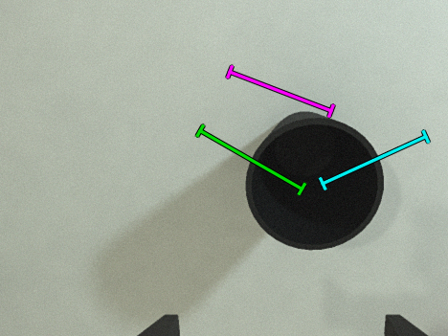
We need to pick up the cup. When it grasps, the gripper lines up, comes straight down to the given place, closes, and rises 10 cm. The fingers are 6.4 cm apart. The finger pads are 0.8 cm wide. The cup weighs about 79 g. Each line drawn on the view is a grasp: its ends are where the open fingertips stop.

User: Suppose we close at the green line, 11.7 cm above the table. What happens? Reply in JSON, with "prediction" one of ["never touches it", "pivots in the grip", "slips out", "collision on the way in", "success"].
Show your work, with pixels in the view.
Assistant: Open fingertips: (200, 130) and (301, 188)
Way in: clear.
Between the pads: nothing. They close 0.6 cm short of it.
Answer: {"prediction": "never touches it"}
